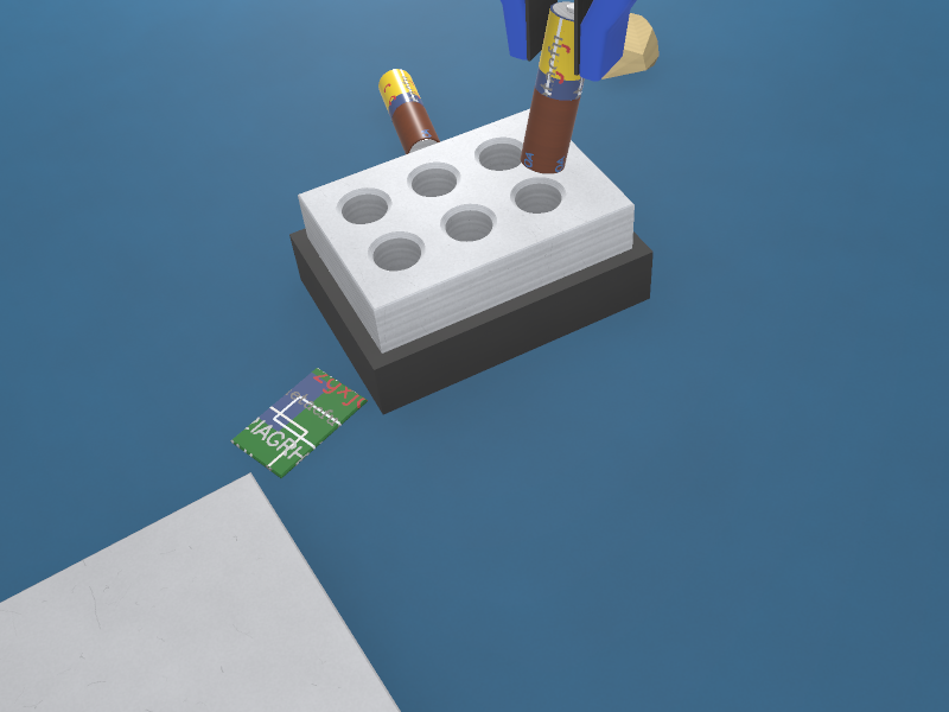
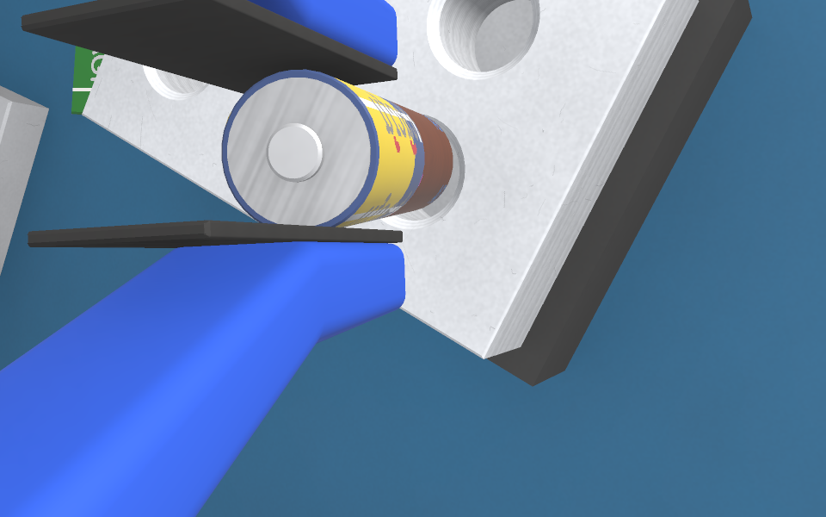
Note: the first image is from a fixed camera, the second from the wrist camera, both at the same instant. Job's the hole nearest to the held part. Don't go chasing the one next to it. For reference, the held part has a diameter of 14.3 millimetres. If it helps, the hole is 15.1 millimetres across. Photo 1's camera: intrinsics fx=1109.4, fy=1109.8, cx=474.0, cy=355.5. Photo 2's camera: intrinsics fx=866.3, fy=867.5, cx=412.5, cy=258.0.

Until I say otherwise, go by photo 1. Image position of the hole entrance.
(538, 195)
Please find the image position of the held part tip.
(542, 163)
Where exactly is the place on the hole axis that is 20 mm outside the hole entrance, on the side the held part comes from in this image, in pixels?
(536, 144)
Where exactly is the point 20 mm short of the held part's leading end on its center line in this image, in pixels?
(554, 105)
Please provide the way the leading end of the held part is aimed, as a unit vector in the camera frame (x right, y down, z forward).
[-0.15, 0.77, 0.62]
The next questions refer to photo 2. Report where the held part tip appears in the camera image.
(404, 161)
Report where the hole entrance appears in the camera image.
(410, 171)
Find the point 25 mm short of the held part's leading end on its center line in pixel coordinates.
(363, 158)
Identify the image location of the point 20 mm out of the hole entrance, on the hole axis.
(349, 159)
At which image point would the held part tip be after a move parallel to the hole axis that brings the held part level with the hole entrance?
(432, 168)
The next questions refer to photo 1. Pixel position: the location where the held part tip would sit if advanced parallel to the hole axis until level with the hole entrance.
(543, 188)
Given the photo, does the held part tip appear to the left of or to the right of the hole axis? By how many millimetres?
1.6 mm right
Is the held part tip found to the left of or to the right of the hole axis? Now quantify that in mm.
1.6 mm right
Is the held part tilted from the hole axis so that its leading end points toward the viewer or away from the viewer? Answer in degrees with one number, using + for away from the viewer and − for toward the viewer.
-9
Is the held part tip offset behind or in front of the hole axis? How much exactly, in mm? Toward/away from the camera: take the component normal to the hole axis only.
3.2 mm behind
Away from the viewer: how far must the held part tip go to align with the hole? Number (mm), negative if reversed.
-3.2
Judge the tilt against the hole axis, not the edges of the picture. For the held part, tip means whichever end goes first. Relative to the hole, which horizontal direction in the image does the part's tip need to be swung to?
Right
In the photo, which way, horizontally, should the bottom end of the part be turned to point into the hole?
Right
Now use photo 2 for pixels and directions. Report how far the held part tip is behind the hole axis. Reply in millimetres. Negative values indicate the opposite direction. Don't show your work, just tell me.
-3.4
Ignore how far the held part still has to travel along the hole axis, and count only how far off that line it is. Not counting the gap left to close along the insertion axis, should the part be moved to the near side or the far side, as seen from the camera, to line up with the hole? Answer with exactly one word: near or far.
far
